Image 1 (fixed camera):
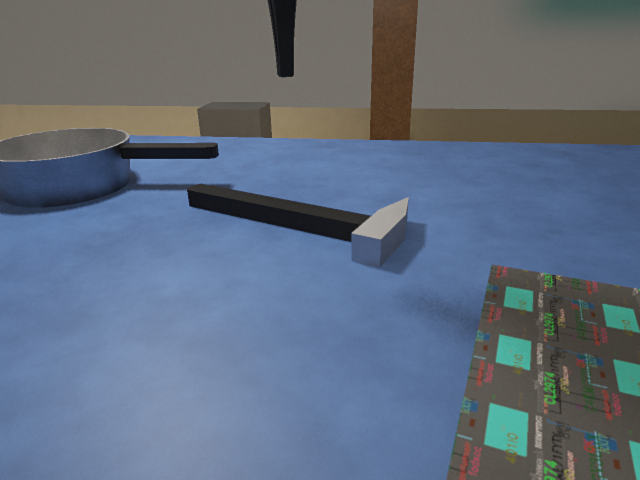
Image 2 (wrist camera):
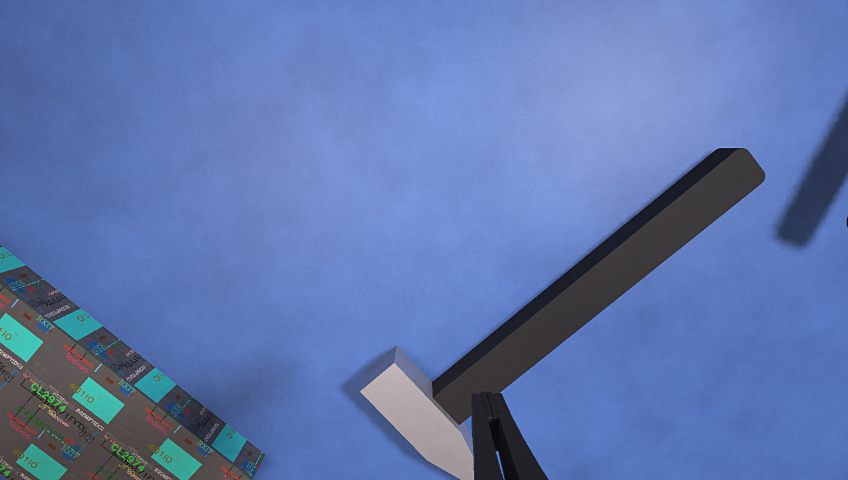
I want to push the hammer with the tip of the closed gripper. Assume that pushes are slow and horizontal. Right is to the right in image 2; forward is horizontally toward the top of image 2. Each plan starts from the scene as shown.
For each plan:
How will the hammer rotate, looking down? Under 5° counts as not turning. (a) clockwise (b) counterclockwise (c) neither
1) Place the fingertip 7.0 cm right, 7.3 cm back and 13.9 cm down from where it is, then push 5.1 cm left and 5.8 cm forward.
b
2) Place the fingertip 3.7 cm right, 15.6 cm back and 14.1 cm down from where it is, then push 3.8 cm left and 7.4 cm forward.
c
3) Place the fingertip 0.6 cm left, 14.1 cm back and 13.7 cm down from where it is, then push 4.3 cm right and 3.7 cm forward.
b
